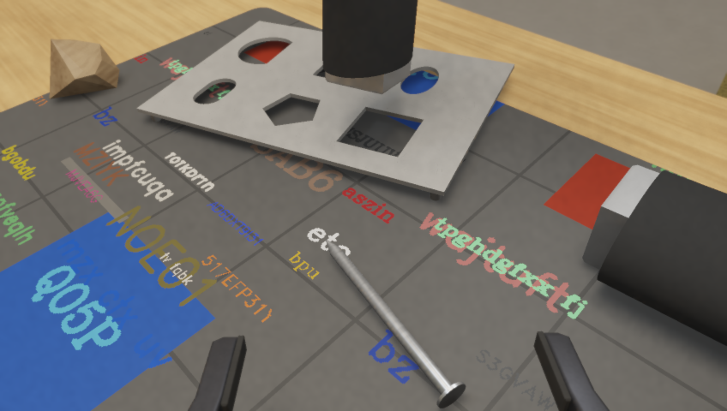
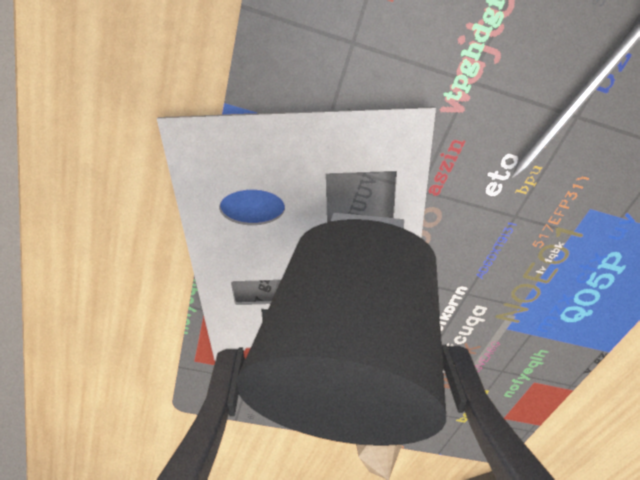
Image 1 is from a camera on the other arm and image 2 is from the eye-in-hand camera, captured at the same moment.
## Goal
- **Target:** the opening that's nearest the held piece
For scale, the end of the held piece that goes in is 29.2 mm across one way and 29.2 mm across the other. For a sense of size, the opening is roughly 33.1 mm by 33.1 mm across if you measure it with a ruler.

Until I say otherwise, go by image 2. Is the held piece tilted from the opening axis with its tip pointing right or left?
Right
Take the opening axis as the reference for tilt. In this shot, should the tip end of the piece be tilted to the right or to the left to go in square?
It should be tilted to the left.
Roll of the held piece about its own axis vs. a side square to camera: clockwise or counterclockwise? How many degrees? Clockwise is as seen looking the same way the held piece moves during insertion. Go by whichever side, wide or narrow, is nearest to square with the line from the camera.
6° counterclockwise
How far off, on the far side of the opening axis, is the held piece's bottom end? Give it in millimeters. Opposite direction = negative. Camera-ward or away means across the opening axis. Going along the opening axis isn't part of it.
5.1
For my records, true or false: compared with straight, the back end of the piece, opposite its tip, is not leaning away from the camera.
True
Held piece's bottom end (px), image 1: [368, 79]
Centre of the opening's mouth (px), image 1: [380, 130]
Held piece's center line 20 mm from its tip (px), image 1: [370, 35]
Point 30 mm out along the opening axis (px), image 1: [378, 76]
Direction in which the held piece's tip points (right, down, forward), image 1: [-0.04, 0.84, 0.55]
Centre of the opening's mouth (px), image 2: [360, 203]
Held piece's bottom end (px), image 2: [366, 243]
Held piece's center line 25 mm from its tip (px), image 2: [360, 278]
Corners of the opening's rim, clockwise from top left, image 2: [325, 173], [397, 170], [392, 232], [327, 234]
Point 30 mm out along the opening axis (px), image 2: [367, 236]
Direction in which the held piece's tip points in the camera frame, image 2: [0.19, -0.52, 0.83]
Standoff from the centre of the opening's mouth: 27.6 mm
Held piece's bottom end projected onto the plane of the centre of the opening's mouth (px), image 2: [360, 213]
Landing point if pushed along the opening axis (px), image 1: [371, 128]
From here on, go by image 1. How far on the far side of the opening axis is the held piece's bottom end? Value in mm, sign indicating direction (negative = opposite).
2.3
